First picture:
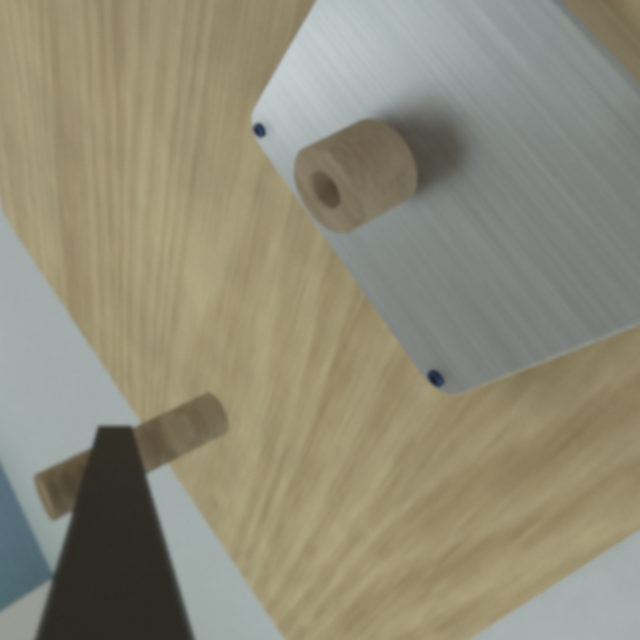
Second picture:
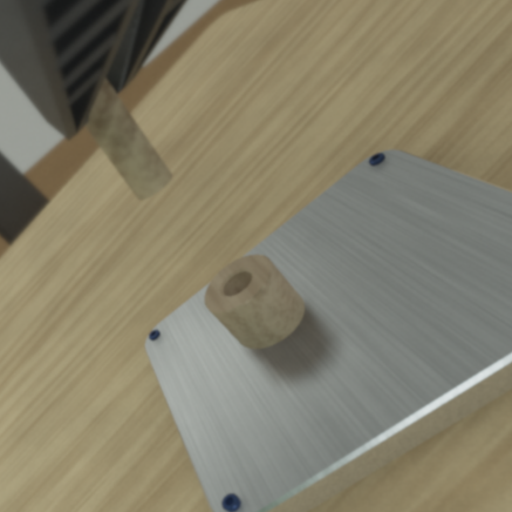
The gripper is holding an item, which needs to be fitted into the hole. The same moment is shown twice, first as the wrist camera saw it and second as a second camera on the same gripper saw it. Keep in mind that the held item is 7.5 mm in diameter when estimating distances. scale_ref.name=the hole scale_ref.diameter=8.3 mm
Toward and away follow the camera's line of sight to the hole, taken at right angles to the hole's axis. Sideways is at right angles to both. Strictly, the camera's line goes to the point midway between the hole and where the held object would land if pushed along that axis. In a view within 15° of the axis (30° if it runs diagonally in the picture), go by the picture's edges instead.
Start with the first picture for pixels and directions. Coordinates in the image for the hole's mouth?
(324, 191)
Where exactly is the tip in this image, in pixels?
(215, 413)
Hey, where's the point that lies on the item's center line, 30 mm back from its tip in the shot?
(58, 490)
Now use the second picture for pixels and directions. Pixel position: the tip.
(154, 186)
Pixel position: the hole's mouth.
(236, 282)
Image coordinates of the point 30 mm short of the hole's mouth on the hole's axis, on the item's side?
(163, 201)
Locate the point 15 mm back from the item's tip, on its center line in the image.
(108, 120)
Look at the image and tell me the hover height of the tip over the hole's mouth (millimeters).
44.4 mm
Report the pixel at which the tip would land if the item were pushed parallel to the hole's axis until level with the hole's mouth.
(282, 331)
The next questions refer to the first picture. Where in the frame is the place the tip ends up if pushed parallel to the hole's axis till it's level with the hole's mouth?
(404, 298)
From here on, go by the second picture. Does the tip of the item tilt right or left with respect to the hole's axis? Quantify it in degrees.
left, 6°
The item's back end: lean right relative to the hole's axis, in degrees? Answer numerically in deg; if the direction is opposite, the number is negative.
6
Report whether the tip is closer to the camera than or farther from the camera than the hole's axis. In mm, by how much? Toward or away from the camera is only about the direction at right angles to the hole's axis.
closer, 25.8 mm
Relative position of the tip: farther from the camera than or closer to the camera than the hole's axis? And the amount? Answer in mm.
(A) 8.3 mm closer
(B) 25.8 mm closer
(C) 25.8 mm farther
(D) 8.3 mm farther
B
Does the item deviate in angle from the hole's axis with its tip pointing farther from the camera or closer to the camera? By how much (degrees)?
closer, 4°
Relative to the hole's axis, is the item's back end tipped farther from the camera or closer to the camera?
farther
